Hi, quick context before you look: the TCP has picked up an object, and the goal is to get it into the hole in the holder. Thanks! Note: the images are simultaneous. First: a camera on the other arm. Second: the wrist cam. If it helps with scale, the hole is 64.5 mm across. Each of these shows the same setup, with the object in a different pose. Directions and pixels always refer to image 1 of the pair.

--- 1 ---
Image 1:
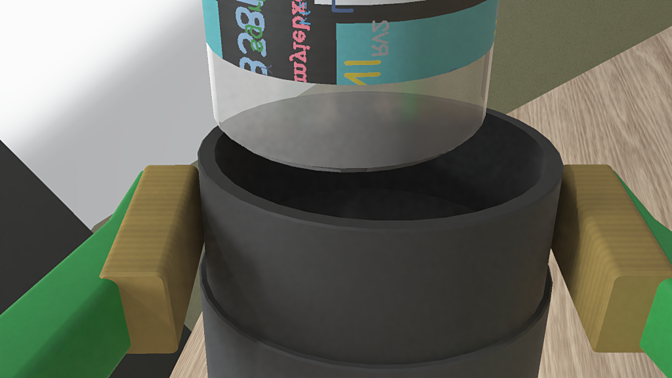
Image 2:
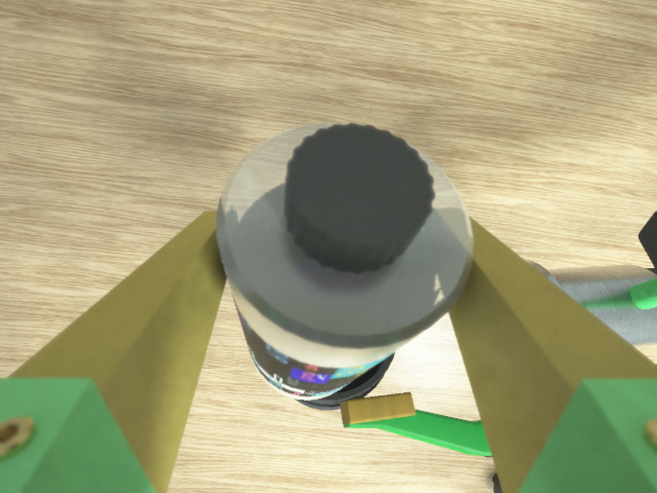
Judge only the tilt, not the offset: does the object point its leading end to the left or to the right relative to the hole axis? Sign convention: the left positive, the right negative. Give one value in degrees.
0
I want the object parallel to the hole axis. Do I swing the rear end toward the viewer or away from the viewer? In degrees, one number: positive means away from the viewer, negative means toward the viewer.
6

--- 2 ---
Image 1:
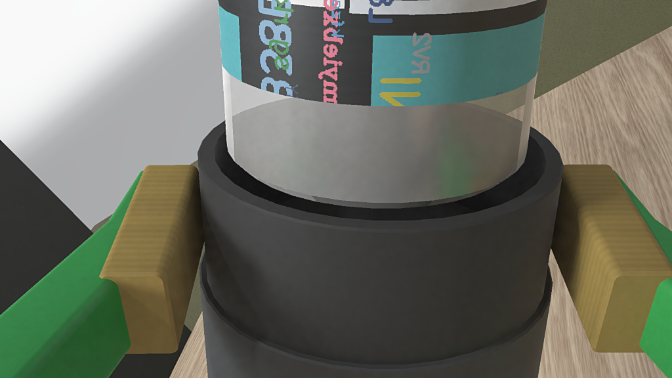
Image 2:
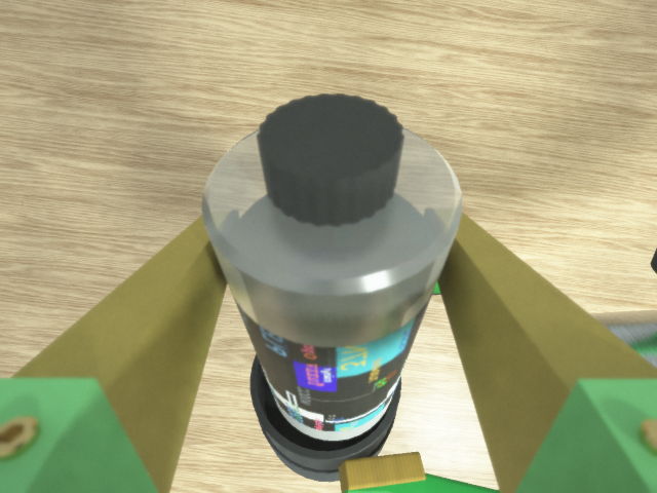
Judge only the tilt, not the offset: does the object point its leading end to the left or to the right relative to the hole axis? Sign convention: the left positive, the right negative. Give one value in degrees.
0
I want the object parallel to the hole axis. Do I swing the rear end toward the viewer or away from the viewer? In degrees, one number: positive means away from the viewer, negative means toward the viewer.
0
